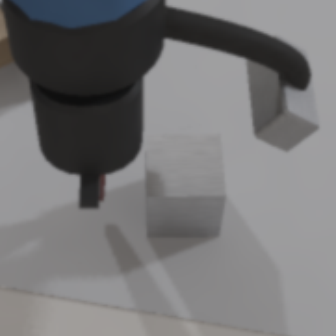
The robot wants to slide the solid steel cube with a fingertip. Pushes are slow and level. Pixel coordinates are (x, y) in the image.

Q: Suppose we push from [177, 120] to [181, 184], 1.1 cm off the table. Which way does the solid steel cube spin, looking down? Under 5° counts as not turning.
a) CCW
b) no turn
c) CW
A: b
